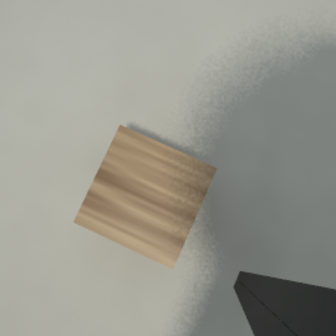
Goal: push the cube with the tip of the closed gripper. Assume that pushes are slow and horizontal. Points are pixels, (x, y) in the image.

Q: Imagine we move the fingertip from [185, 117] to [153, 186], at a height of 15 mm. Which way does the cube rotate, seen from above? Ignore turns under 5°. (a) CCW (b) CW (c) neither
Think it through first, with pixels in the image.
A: In the image, it goes mostly down.
The center of mass is at [147, 197].
The push's line passes through the center of mass.
Pushing down, through the center of mass, slides it with almost no turn.
Answer: c
